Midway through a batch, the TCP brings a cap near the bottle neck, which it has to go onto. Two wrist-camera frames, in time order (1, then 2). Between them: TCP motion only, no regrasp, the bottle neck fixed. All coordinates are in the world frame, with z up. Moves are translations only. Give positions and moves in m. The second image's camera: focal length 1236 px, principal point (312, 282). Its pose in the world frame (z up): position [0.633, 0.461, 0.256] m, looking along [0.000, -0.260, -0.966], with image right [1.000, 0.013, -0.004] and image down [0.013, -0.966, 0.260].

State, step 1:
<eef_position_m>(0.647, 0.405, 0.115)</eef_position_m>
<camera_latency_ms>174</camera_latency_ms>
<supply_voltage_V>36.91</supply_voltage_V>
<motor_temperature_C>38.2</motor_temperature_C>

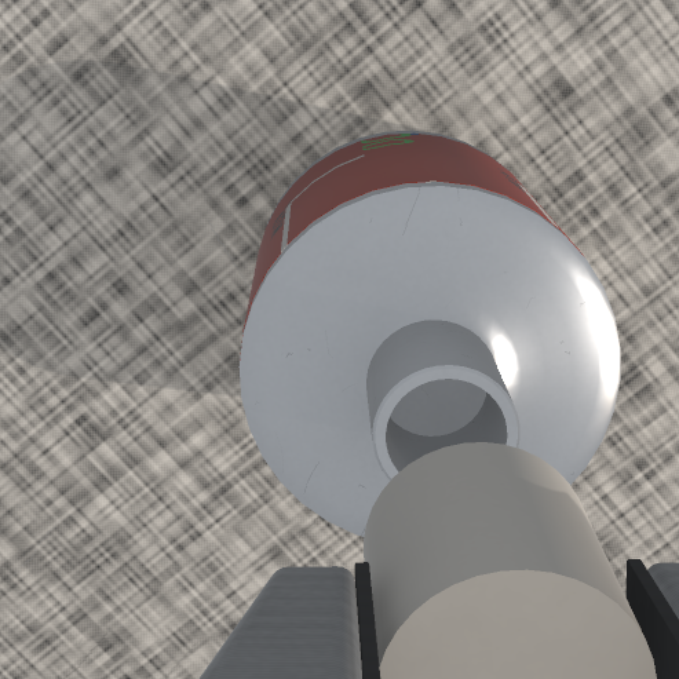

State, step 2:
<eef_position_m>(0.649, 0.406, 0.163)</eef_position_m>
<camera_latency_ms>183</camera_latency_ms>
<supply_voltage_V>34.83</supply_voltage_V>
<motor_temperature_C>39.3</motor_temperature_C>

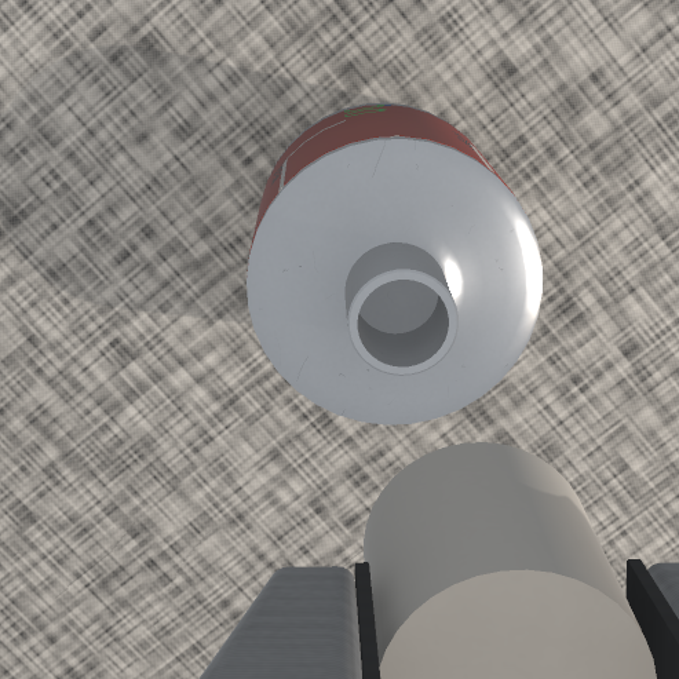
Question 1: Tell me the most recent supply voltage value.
34.83 V
